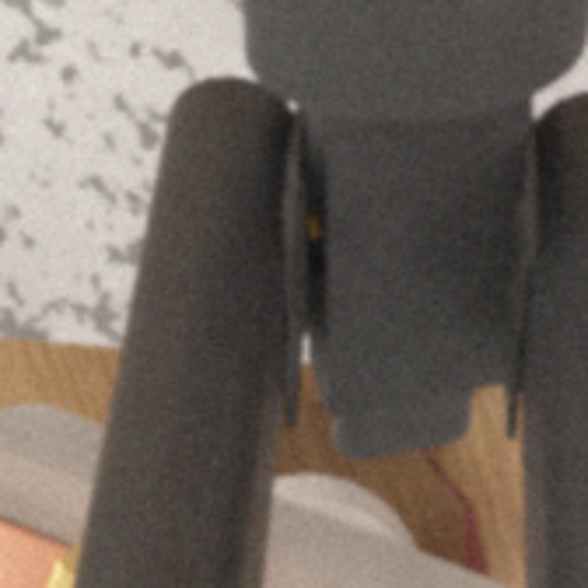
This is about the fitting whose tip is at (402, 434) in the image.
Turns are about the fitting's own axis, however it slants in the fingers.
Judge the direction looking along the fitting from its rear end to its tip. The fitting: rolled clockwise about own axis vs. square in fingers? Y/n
no
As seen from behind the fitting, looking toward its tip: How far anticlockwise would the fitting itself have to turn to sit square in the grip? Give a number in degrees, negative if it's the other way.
-17
